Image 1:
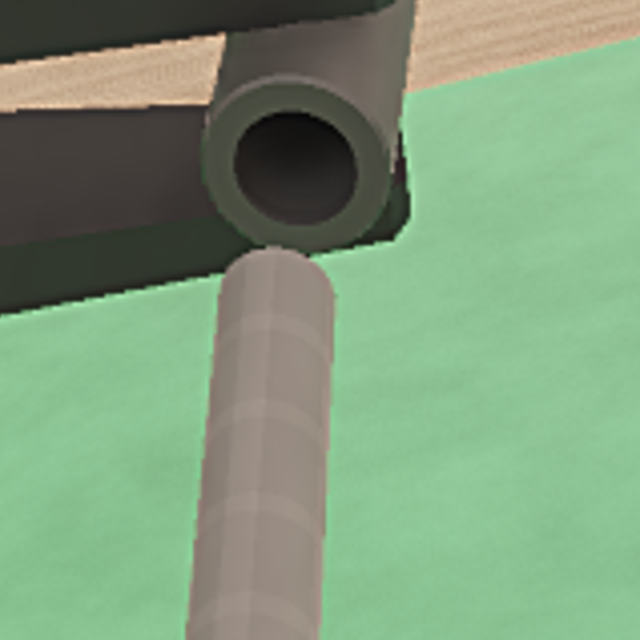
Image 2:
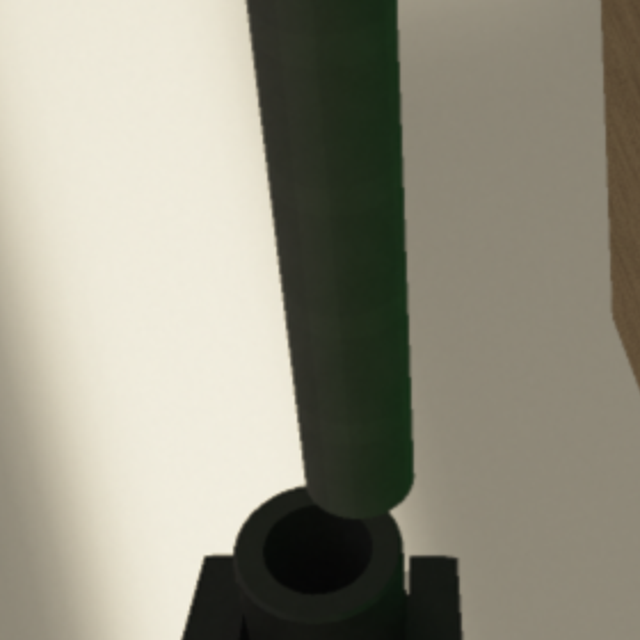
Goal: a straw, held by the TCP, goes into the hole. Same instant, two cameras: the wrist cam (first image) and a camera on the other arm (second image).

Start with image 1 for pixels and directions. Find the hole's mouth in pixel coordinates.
(295, 169)
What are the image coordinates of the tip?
(277, 300)
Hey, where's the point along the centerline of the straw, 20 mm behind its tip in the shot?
(266, 451)
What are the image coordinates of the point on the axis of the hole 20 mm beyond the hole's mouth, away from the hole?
(269, 308)
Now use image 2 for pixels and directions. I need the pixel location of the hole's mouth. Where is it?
(318, 548)
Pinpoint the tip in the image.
(359, 476)
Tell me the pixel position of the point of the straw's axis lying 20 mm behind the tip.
(345, 297)
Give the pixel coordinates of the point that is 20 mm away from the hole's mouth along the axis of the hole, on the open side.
(297, 405)
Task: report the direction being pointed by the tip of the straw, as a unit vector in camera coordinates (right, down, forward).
[-0.01, 0.60, 0.80]
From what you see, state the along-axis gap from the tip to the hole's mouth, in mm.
11.8
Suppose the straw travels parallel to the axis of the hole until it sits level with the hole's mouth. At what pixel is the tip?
(367, 555)
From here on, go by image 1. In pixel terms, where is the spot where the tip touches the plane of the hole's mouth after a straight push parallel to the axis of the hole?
(291, 220)
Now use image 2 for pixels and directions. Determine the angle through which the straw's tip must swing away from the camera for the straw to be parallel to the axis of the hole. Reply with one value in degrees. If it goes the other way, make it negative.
3
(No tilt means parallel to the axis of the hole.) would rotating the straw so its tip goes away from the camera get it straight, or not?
yes
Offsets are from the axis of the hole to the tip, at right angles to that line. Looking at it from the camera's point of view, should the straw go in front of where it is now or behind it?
behind
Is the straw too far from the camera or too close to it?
Too close to the camera, by 1.4 mm.
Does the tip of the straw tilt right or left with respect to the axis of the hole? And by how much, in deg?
1 degree left
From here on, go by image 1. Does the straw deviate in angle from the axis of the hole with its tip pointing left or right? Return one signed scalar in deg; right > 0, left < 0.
-3
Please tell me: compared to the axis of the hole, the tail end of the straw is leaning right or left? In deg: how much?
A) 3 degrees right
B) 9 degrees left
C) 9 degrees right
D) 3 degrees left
A
